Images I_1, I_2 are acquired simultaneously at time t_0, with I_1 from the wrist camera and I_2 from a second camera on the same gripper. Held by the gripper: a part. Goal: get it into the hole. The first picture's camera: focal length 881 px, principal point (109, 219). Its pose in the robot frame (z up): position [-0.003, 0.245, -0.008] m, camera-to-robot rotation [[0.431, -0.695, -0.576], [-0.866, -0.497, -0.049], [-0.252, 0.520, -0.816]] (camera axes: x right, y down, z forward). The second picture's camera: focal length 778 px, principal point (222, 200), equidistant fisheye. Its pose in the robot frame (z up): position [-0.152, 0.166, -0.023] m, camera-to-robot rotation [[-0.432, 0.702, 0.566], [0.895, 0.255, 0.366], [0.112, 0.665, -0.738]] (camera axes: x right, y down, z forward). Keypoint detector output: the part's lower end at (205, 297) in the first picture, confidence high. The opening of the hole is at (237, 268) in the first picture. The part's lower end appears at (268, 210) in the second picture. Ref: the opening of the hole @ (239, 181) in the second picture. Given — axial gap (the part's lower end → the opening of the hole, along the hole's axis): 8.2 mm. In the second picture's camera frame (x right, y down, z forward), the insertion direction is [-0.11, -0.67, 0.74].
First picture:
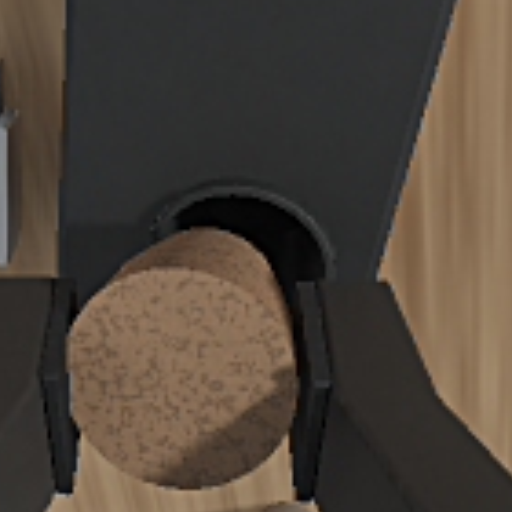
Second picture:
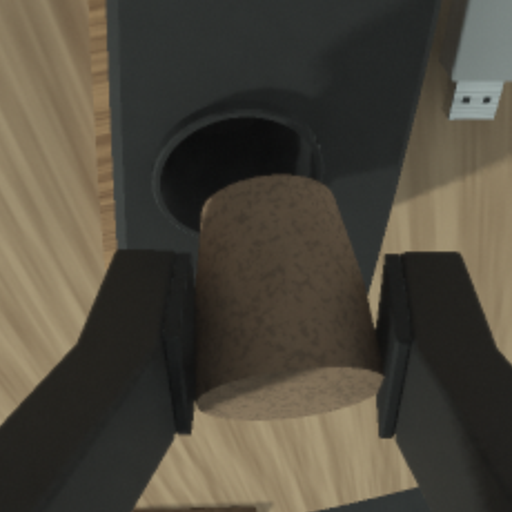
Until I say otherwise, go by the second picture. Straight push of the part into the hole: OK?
Not yet. Swing the part's rear end 4.5° right and 17.7° closer to the camera, pivoting on its leading end. Shift the part 3.8 mm left. Then guide it straight in.
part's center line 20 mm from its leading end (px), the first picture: (189, 346)
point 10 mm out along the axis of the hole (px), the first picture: (229, 306)
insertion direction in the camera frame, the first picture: [0.25, -0.52, 0.82]
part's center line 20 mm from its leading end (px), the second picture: (282, 324)
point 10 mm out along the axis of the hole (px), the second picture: (247, 221)
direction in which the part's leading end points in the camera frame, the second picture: [-0.08, -0.87, 0.49]
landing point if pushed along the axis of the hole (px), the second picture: (260, 177)
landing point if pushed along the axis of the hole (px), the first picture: (214, 267)
